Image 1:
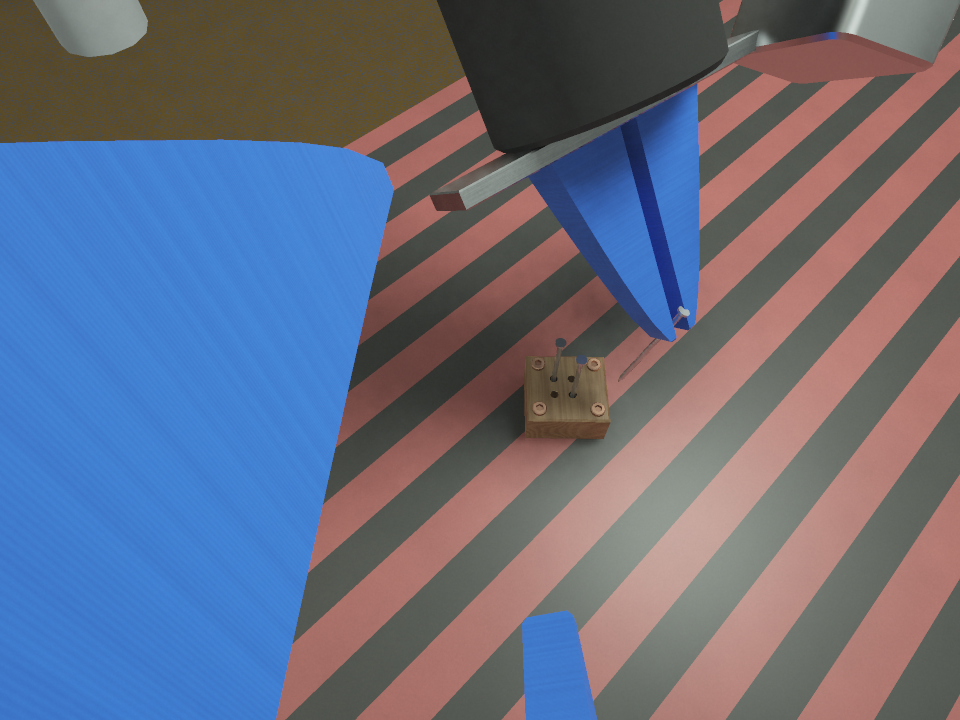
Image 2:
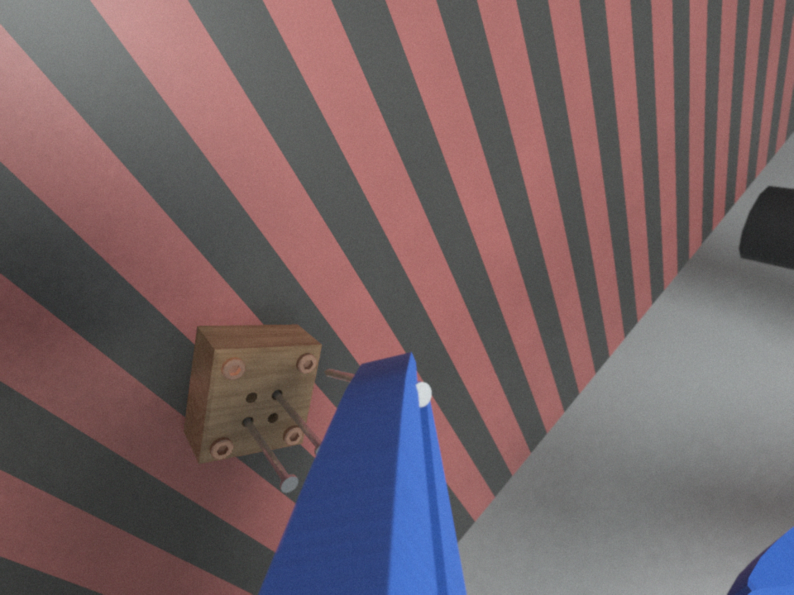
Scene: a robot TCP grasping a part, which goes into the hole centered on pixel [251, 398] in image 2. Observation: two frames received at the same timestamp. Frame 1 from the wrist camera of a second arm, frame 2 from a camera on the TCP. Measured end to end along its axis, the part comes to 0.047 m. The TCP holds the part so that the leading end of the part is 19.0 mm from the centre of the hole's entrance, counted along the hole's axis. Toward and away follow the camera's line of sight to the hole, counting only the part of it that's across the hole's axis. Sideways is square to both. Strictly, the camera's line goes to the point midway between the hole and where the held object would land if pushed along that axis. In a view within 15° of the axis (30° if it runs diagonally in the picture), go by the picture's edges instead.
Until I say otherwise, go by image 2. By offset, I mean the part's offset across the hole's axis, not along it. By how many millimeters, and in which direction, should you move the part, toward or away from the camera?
4 mm away from the camera
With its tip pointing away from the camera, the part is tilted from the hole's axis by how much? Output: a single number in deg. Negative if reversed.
+20
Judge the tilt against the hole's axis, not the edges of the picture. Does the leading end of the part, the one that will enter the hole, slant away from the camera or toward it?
away
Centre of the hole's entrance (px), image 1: (571, 378)
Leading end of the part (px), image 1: (618, 381)
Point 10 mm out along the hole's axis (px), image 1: (574, 368)
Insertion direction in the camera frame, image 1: [0.01, 0.52, 0.85]
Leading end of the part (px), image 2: (324, 371)
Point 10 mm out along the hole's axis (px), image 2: (263, 414)
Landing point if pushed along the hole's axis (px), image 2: (295, 345)
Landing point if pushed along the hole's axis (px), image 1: (610, 401)
